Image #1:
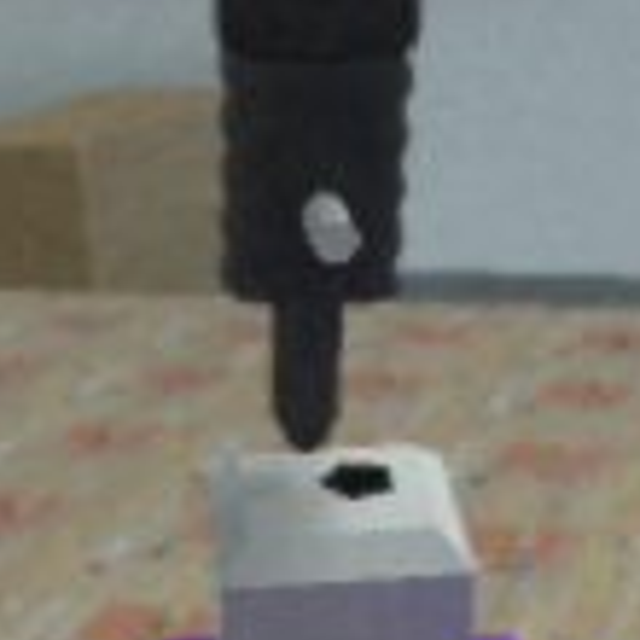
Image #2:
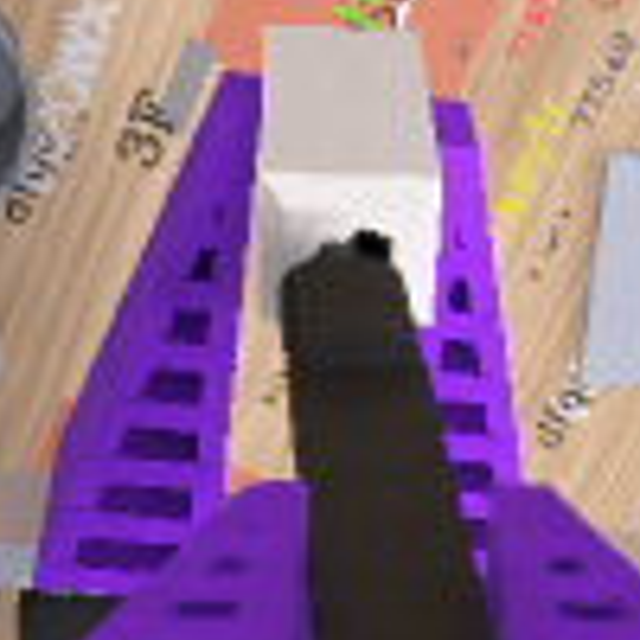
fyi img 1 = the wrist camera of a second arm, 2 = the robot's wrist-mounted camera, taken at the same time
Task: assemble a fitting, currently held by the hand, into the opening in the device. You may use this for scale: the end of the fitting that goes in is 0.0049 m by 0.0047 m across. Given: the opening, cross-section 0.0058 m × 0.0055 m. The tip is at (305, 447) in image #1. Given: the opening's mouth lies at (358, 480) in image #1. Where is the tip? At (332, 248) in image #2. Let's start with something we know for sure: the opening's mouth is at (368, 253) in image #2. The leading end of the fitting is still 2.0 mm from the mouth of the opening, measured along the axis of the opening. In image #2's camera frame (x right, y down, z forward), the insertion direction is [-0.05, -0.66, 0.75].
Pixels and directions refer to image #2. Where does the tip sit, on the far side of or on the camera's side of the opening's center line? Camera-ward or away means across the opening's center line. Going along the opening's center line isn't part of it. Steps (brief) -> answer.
Image #2: tip at (332, 248), opening at (368, 253)
Image #1: tip at (305, 447), opening at (358, 480)
Let g be the gap along the axis, d the offset away from image #2's camera, and s the offset to the right in image #2
s ≈ -3.5 mm
In image #2 it looks -0.8 mm out along the axis: 0.46 g + 0.89 d + 0.02 s = -0.8
In image #1 it looks 2.3 mm out along the axis: 0.87 g - 0.49 d + 0.11 s = 2.3
Solving: g = 2.0 mm, d = -1.9 mm
Answer: Camera's side
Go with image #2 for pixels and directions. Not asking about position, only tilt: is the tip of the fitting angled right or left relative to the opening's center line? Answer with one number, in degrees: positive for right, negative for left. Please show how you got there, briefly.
Tip at (332, 248)
50 mm back along its center line: (383, 532)
If it were straight, that would be at (350, 554)
The difference has a component of 34.9 px right
At about 12.97 px/mm, that's 34.9 / 12.97 = 2.7 mm
Its rear end leans asin(2.7 / 50) = 3° that way, so its tip points left
Answer: -3
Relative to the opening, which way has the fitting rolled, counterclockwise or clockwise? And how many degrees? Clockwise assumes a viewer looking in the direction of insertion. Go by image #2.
Unclear from this view: probably between 17° clockwise and 16° counterclockwise. A closer look or another angle would help.
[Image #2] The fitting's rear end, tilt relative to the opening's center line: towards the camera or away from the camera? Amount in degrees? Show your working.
Tip at (332, 248)
50 mm back along its center line: (383, 532)
If it were straight, that would be at (350, 554)
The difference has a component of 18.5 px towards the camera
At about 10.47 px/mm, that's 18.5 / 10.47 = 1.8 mm
Its rear end leans asin(1.8 / 50) = 2° that way, so its tip points away from the camera
Answer: 2° towards
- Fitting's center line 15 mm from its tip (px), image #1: (310, 239)
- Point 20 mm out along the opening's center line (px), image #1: (358, 203)
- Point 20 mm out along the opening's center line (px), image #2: (377, 357)
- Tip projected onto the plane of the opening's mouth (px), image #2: (331, 238)
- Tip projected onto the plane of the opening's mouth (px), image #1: (305, 472)
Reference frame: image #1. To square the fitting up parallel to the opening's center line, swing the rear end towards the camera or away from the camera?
Towards
